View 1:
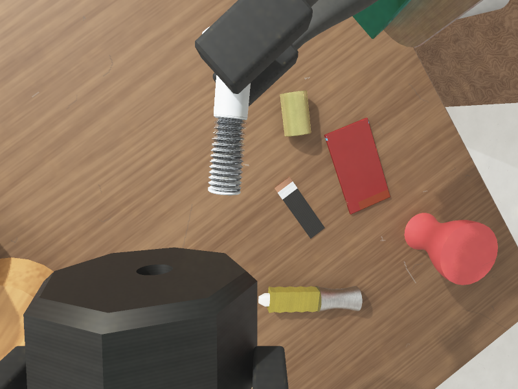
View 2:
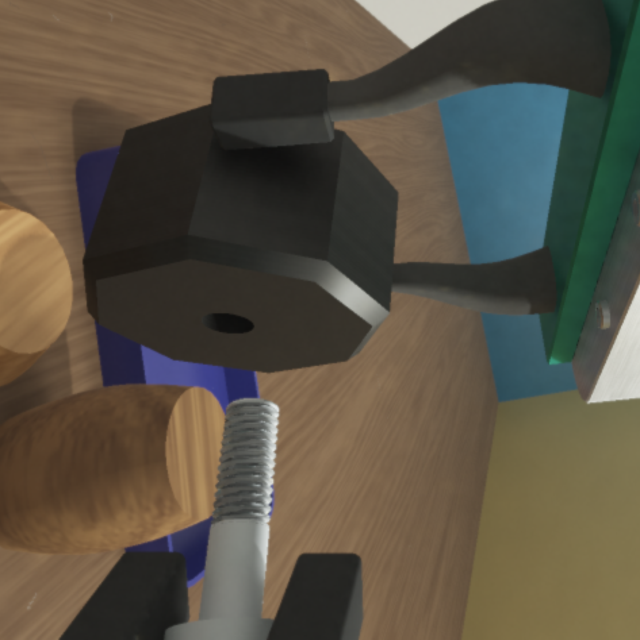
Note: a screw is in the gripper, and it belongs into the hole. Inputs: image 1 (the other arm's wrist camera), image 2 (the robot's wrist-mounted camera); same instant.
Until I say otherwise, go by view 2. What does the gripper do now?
Swing the screw's tail end 3° to the left and 7° further from the camera, pivoting on its tip. Shift the screw 4.9 mm to the left and 18.7 mm further from the camera. Then guide it straight in.
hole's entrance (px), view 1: (154, 269)
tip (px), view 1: (224, 192)
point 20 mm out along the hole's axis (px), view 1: (152, 175)
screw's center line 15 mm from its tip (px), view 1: (231, 106)
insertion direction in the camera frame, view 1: [0.00, 1.00, 0.07]
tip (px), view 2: (252, 408)
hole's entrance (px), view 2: (227, 323)
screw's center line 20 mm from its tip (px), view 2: (232, 602)
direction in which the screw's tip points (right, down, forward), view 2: [-0.08, -0.79, 0.61]
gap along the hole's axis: 17.5 mm
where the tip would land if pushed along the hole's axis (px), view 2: (275, 272)
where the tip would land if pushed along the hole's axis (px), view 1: (225, 288)
